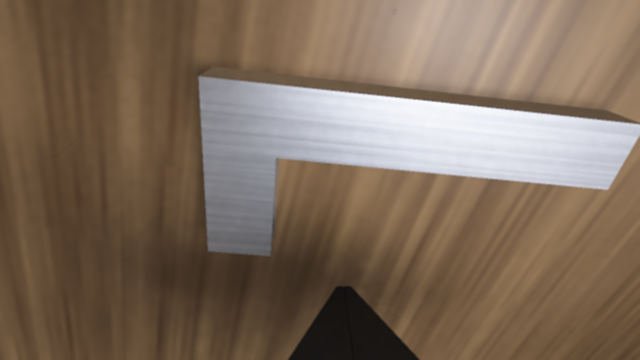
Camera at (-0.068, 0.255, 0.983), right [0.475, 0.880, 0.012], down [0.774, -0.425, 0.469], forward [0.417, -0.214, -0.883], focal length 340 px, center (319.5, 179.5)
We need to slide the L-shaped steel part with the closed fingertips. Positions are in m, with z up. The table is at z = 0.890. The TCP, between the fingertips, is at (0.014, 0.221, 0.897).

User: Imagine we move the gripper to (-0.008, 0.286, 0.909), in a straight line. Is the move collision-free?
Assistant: Yes
